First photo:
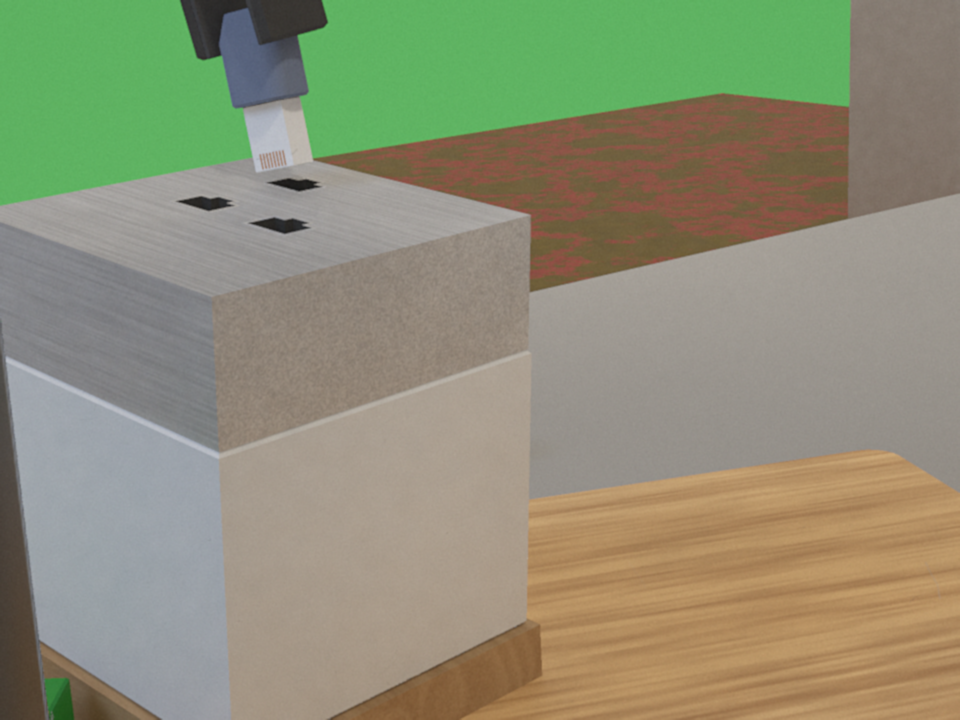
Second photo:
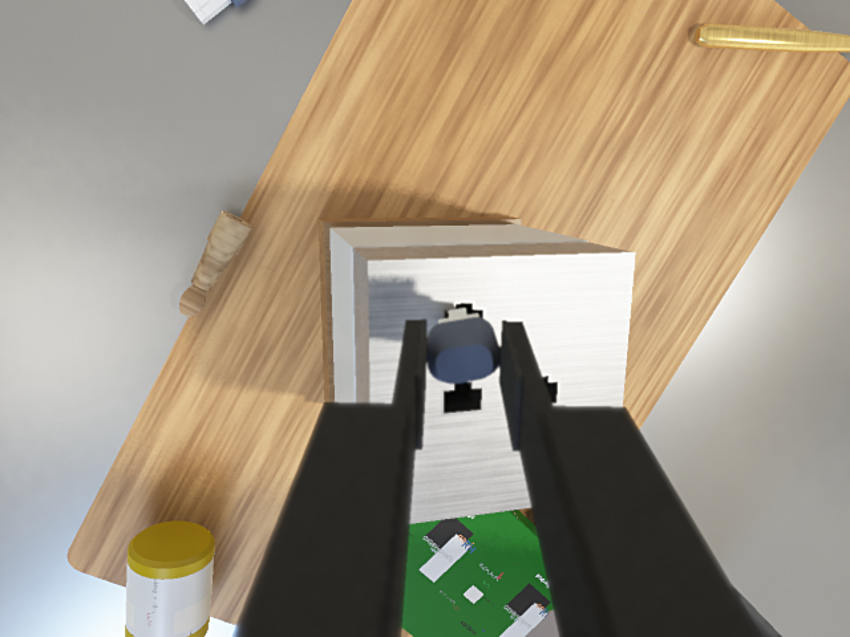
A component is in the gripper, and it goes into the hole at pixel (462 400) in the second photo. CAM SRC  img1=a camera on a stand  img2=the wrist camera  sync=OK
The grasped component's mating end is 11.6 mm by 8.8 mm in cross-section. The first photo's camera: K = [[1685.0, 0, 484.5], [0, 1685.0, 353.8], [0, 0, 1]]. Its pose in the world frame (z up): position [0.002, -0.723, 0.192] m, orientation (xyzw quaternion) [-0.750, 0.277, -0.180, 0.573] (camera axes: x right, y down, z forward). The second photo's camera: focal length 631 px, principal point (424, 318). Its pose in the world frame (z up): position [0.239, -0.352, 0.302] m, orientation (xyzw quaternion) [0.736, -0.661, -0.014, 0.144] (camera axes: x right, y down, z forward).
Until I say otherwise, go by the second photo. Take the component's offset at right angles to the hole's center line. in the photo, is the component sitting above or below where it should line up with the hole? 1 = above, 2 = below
1
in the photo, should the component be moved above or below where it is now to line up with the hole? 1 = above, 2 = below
2
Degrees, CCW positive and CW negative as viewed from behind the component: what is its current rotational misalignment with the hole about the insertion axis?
10.3°
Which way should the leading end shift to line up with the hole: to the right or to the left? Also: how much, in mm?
Right, 2.3 mm
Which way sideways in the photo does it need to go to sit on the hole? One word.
right
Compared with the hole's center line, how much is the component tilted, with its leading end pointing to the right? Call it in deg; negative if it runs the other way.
15.8
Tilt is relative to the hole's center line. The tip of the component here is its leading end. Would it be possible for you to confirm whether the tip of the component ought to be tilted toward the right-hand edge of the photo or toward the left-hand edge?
It ought to be tilted toward the left-hand edge.
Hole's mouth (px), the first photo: (204, 203)
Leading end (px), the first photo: (284, 167)
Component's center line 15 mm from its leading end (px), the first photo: (271, 101)
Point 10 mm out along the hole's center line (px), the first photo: (202, 158)
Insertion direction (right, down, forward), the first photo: [-0.01, 0.94, 0.33]
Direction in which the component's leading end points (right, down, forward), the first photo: [0.19, 0.97, 0.14]
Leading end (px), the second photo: (460, 327)
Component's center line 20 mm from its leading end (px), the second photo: (462, 346)
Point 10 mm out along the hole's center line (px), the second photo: (473, 412)
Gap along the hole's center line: 3.7 mm
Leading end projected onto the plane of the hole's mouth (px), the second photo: (456, 324)
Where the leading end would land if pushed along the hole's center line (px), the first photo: (285, 183)
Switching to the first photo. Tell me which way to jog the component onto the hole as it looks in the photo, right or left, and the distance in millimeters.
Left, 17.7 millimeters
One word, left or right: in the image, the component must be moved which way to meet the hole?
left
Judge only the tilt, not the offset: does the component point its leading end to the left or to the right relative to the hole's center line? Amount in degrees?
Right, 9.5°
